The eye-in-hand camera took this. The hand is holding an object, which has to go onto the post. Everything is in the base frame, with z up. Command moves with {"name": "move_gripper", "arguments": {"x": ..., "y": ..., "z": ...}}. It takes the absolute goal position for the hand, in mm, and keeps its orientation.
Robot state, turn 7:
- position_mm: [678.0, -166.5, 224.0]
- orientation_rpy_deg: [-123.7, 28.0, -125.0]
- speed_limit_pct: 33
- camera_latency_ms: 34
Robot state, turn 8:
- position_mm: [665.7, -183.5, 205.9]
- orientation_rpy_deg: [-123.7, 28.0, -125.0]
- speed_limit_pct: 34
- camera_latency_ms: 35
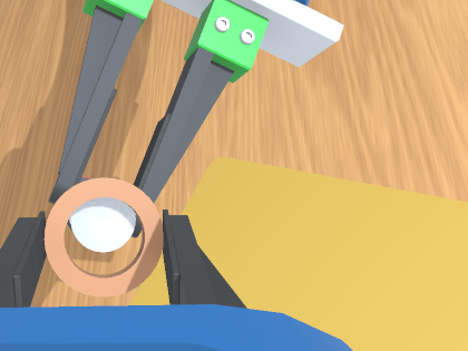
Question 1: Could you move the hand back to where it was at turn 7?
{"name": "move_gripper", "arguments": {"x": 678.0, "y": -166.5, "z": 224.0}}
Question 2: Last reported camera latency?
35 ms
